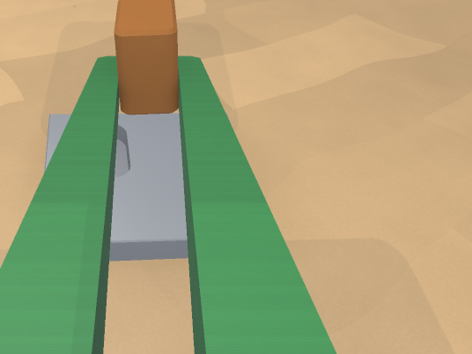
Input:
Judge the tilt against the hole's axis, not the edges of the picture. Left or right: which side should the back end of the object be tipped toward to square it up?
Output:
Right
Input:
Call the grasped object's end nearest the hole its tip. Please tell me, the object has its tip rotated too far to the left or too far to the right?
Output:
Too far to the right.
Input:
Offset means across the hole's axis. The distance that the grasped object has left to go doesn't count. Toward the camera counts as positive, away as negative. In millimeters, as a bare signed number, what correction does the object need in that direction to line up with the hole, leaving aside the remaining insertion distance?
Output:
-23.7
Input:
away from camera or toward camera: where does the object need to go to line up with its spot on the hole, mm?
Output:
away from camera, 23.7 mm
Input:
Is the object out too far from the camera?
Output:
No
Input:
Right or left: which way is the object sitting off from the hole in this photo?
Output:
right
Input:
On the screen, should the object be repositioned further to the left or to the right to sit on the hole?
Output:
It should be repositioned further to the left.
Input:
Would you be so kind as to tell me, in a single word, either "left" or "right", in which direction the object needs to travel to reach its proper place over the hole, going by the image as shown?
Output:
left
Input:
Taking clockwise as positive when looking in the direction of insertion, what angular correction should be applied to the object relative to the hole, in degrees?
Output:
-6°
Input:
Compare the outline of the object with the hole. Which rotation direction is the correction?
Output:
Counterclockwise
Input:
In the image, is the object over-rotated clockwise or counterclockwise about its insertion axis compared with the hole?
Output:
clockwise
